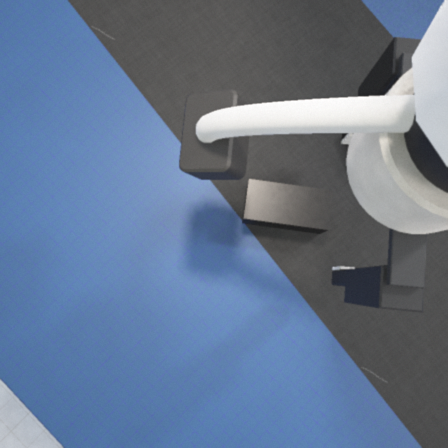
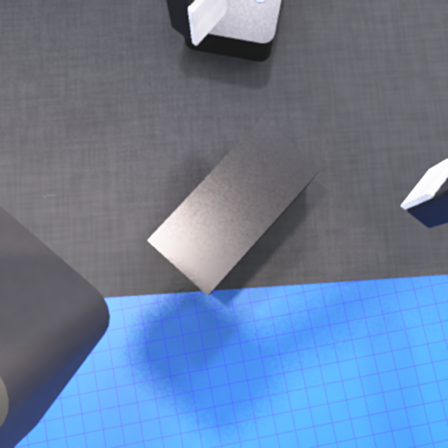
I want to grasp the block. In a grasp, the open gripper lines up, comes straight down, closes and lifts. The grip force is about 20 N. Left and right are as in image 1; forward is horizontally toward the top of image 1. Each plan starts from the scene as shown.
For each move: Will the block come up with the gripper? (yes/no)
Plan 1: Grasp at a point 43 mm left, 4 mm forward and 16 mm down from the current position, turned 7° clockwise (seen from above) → no
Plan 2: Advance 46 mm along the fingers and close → no
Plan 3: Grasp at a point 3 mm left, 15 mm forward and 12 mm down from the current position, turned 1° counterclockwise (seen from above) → no
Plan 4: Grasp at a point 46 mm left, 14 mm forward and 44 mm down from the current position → yes
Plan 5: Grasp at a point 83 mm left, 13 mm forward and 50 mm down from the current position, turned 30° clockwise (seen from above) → no
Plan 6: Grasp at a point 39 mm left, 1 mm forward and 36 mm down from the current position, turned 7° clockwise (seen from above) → yes
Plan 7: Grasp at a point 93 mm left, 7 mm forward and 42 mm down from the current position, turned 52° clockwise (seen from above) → no
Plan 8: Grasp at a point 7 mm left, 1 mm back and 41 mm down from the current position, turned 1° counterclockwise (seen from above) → yes
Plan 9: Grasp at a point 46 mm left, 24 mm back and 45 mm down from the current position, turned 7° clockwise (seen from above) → yes
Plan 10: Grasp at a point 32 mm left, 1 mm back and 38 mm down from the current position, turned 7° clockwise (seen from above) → yes
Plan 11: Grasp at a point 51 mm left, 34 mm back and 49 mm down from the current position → no
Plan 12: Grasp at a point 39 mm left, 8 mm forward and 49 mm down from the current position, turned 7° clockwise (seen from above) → yes
